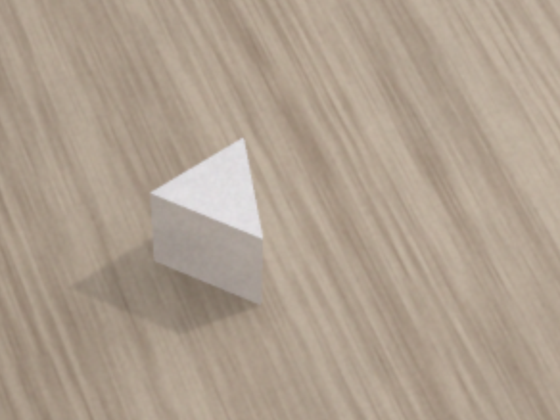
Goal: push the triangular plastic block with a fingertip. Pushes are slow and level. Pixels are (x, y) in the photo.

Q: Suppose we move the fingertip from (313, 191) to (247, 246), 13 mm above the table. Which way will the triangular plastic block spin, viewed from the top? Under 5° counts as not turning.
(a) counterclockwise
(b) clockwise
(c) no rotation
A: b
